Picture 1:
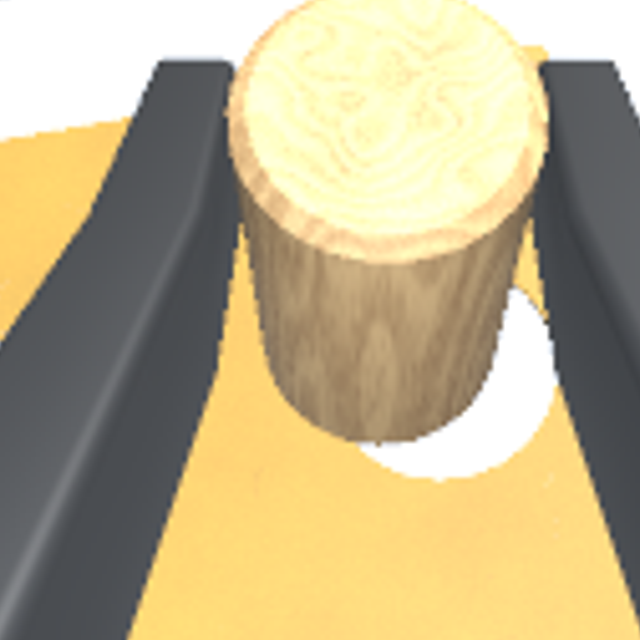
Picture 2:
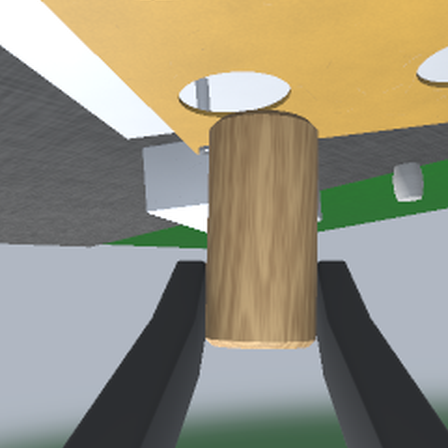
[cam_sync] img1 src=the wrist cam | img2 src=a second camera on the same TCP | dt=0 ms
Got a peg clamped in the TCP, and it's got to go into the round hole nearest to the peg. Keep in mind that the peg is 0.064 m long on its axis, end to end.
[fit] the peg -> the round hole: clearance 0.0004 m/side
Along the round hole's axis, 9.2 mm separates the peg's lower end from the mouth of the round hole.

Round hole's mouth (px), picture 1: (440, 363)
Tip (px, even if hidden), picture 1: (380, 335)
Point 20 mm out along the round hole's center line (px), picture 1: (433, 311)
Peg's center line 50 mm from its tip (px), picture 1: (386, 167)
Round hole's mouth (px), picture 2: (235, 97)
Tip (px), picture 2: (264, 127)
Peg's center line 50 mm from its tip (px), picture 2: (261, 298)
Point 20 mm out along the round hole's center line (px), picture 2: (240, 164)
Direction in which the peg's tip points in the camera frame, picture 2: [0.02, -1.00, 0.05]
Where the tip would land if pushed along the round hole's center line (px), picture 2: (261, 96)
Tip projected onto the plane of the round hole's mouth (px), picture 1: (385, 358)

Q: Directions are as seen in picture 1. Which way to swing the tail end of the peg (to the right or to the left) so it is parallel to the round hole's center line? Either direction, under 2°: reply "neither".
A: Left

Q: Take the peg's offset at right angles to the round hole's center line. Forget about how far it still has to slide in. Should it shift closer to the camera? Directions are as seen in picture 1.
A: Yes

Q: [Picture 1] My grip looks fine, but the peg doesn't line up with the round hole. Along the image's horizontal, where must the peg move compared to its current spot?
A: To the right of it.

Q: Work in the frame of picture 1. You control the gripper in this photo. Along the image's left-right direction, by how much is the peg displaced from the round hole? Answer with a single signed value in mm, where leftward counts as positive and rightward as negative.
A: +8 mm
